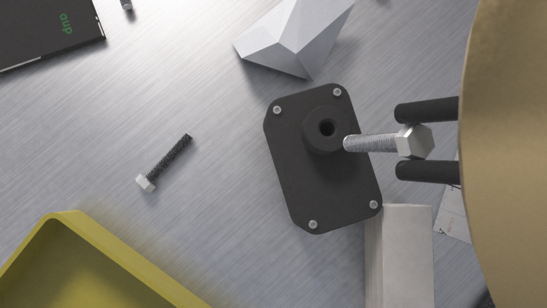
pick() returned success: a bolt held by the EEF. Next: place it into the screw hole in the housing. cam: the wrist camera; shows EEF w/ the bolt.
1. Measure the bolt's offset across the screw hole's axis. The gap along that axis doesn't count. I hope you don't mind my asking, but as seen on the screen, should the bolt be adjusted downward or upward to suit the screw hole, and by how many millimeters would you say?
Upward, 11.2 mm

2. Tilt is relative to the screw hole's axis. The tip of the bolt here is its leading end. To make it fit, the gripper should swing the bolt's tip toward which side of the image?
Right

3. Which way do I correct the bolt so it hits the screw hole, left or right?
right

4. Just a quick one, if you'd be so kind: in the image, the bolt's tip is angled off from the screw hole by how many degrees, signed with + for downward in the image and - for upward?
-5°

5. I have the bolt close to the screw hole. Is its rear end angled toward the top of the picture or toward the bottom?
Bottom
